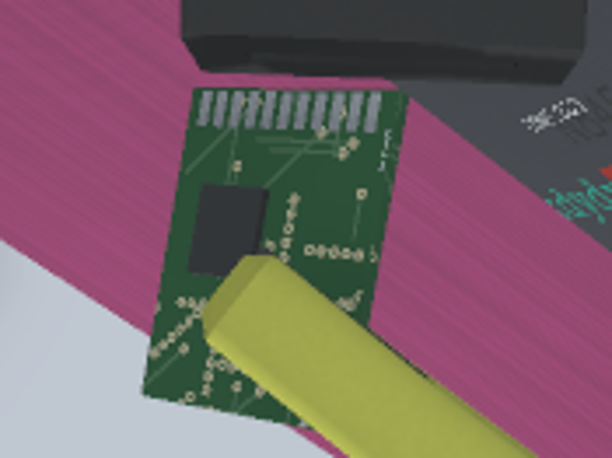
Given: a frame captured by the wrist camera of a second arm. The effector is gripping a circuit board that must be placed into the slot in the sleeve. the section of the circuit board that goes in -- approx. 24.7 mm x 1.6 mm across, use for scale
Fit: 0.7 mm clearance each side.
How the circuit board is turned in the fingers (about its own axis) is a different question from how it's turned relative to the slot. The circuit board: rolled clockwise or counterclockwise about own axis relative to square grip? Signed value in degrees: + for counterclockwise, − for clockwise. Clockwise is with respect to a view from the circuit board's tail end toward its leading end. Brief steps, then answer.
Across its leading end, its midline runs from [198, 89] to [406, 92]
Square in the fingers, that would run from [170, 66] to [420, 114]
So it's rolled about 31° counterclockwise
So: 31
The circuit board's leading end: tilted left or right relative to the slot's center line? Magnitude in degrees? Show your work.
Leading end at [296, 90]
30 mm back along its center line: [243, 394]
If it were straight, that would be at [287, 399]
The difference has a component of 44.1 px left
At about 10.13 px/mm, that's 44.1 / 10.13 = 4.4 mm
Its tail end leans asin(4.4 / 30) = 8° that way, so its leading end points right
So: right, 8 deg
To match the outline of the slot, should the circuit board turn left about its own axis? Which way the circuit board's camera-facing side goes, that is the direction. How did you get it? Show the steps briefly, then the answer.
Across its leading end, its midline runs from [198, 89] to [406, 92]
Matched to the slot, that would run from [170, 67] to [421, 114]
So it's rolled about 31° left
So: no
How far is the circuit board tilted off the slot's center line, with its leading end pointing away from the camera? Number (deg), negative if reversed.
3
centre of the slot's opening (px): [381, 61]
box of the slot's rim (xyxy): [246, 52, 517, 70]
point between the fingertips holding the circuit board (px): [239, 286]
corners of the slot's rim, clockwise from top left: [246, 52], [517, 62], [513, 70], [249, 60]
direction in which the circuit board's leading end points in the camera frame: [0.18, -0.98, -0.04]
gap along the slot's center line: 3.1 mm
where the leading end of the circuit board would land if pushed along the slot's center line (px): [297, 58]
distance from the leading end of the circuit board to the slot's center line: 8.2 mm
